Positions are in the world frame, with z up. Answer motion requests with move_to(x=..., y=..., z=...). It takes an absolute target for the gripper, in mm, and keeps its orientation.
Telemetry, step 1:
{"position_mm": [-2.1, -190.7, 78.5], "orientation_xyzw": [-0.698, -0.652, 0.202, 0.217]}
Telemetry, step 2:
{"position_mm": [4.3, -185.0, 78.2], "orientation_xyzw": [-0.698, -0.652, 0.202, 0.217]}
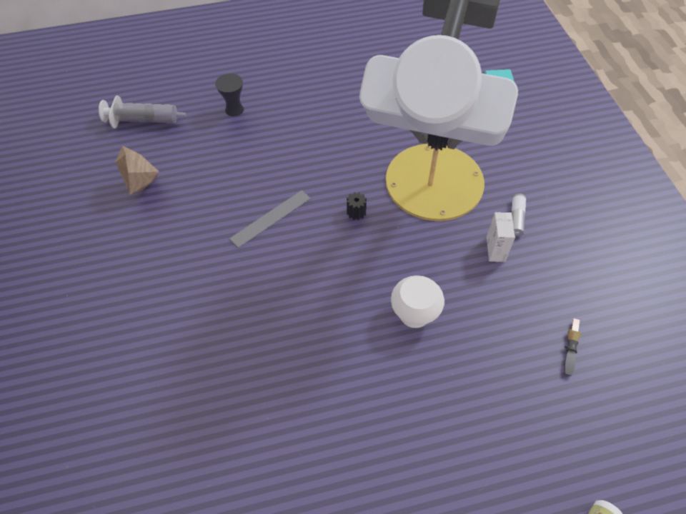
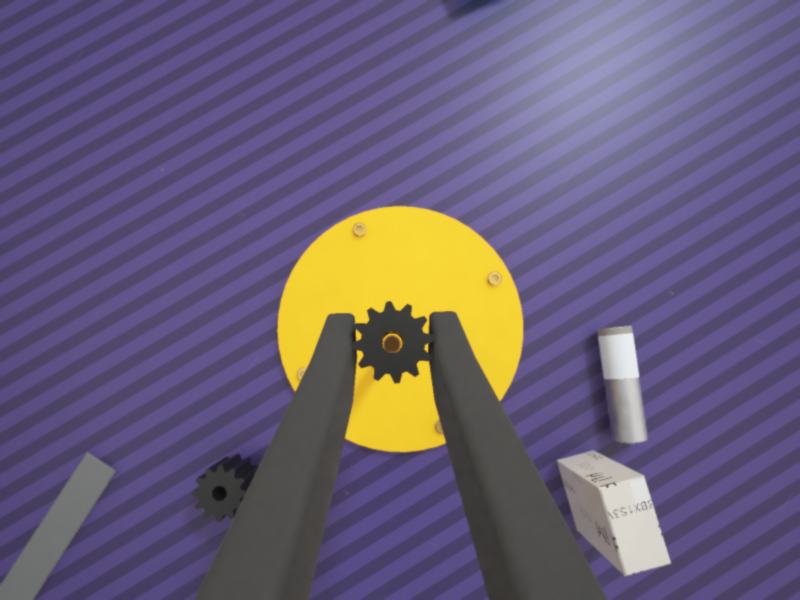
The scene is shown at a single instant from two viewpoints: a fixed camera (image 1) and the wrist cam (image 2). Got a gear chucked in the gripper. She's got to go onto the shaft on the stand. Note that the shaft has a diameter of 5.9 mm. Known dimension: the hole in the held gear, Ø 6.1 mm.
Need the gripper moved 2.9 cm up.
move_to(x=4.3, y=-185.0, z=107.2)
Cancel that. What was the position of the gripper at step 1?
[-2.1, -190.7, 78.5]
